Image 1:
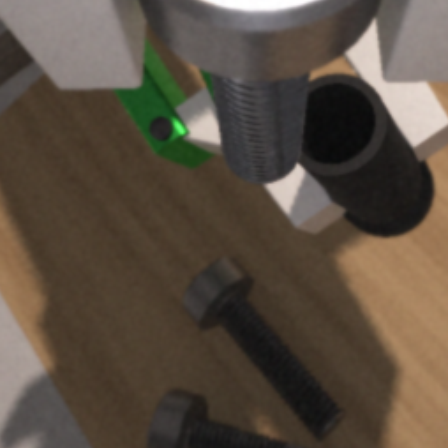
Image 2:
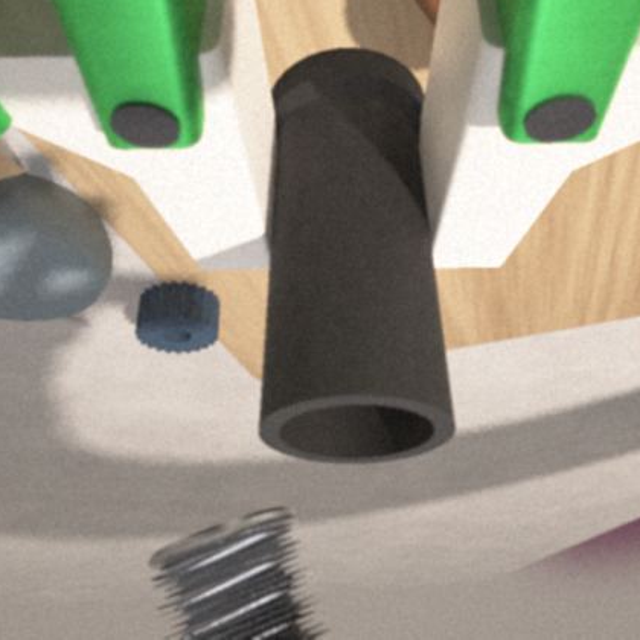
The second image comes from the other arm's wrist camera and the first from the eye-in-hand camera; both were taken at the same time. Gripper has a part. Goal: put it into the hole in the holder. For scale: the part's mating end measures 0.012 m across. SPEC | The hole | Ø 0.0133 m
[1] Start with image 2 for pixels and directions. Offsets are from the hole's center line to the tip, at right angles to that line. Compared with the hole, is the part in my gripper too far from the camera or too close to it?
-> It's too far from the camera.

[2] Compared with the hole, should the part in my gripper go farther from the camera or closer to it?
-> It should go closer to the camera.

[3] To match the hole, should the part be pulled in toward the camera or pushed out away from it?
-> Pulled in

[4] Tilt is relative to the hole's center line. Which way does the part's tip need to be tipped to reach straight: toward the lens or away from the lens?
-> Away from the lens, by 7°.

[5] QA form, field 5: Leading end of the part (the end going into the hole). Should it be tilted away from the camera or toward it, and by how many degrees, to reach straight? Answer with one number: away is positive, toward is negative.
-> 7°

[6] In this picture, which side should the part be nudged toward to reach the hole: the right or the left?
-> It should be nudged toward the right.

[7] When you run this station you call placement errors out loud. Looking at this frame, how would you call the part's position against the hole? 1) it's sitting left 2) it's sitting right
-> 1

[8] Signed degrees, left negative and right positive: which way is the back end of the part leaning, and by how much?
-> +19°

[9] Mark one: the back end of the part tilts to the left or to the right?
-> right

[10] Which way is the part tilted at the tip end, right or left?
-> Left
